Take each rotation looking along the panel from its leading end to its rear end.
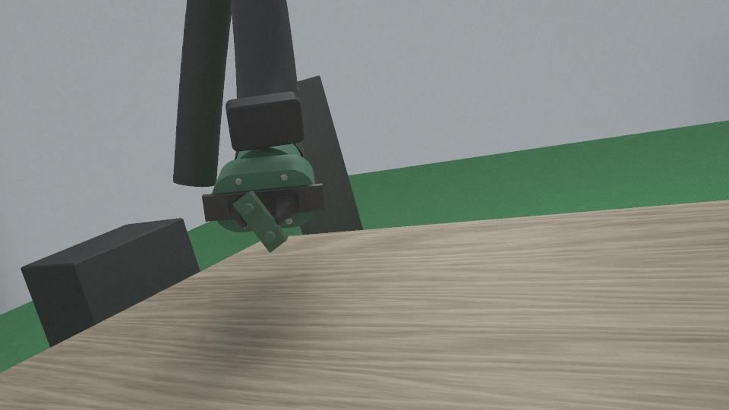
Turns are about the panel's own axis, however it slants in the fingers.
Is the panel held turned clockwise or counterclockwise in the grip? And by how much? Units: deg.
counterclockwise, 32 degrees
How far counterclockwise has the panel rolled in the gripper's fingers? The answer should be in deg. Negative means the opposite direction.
32
